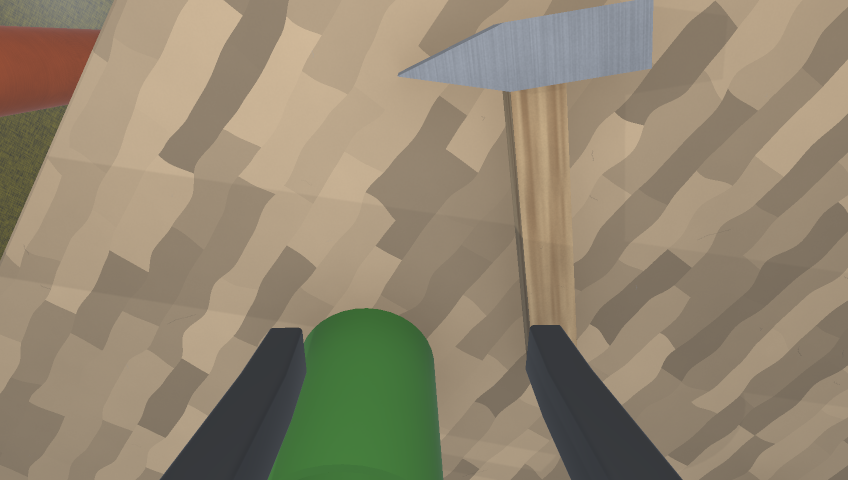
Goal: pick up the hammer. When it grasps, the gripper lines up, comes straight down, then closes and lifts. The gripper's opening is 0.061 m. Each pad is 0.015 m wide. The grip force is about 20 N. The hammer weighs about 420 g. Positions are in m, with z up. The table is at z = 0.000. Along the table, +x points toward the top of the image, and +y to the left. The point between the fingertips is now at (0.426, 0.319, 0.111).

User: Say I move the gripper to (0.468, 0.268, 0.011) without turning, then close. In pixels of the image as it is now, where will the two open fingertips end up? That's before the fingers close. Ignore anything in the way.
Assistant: (459, 130) and (598, 130)

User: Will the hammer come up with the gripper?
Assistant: Yes.

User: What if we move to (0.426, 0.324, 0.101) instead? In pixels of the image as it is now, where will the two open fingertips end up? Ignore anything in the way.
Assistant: (292, 332) and (501, 329)

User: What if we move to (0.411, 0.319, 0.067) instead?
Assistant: (332, 315) and (497, 313)

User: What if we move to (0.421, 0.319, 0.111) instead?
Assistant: (306, 366) and (526, 363)
